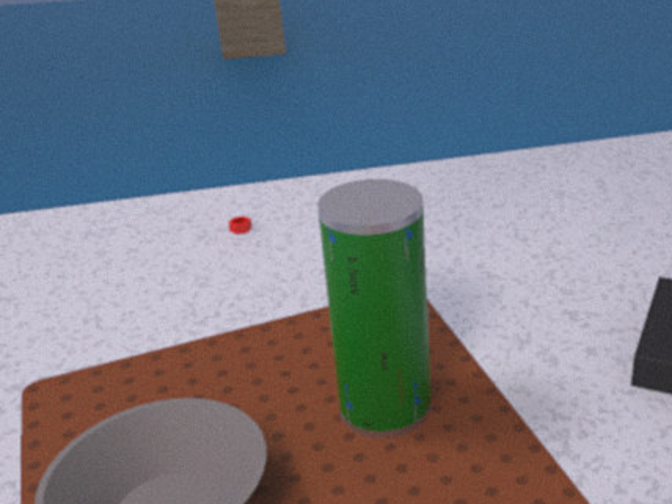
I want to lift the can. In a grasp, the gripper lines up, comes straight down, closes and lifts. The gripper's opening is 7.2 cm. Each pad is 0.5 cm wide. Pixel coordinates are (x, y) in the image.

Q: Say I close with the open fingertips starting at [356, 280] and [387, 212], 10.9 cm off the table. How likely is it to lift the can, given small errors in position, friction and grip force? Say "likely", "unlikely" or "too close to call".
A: likely
